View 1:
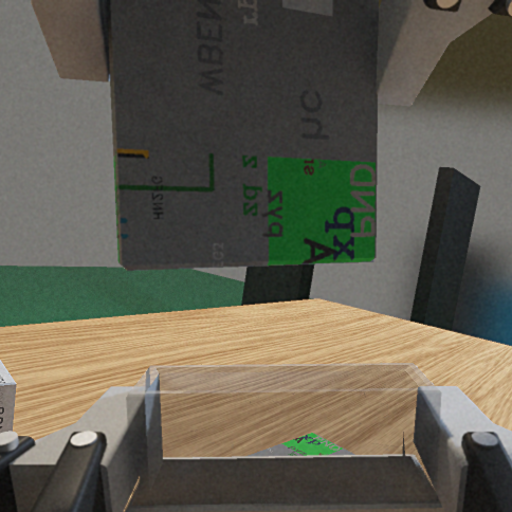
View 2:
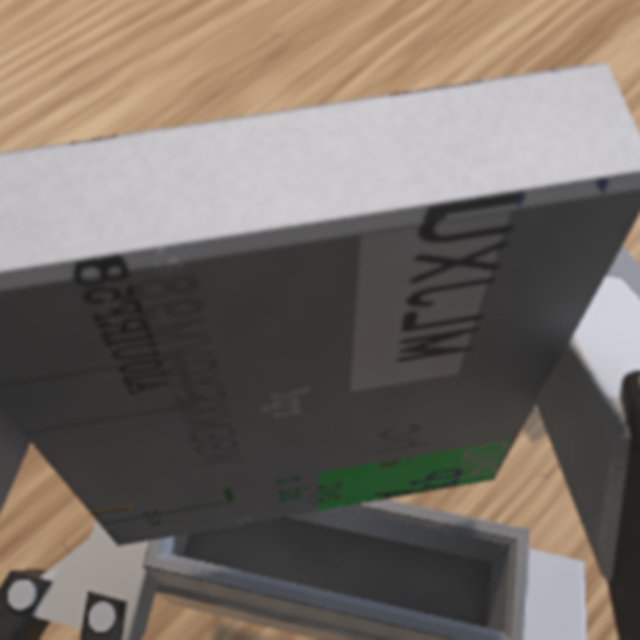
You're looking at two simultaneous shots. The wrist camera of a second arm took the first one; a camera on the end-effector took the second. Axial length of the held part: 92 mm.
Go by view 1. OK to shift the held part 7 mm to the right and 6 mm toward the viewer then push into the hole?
Not yet. Swing the held part's tail end 3° toward the viewer, pivoting on its leading end. Roll it 21° clockwise, as seen from its tail end. Then make that move, and slide it straight in.
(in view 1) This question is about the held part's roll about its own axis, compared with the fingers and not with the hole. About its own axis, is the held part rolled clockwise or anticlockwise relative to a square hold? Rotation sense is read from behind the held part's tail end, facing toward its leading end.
anticlockwise
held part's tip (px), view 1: (253, 264)
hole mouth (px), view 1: (283, 376)
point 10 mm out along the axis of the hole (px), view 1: (283, 333)
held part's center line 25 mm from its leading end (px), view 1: (251, 152)
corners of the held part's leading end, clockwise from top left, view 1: (121, 267), (350, 260), (371, 262), (124, 270)
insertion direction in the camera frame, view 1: [0.01, 0.99, 0.15]
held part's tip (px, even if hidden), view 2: (301, 472)
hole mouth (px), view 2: (336, 548)
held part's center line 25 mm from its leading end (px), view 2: (298, 423)
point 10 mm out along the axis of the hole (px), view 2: (336, 539)
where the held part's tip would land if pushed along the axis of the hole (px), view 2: (304, 501)
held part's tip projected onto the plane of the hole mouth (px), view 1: (254, 368)
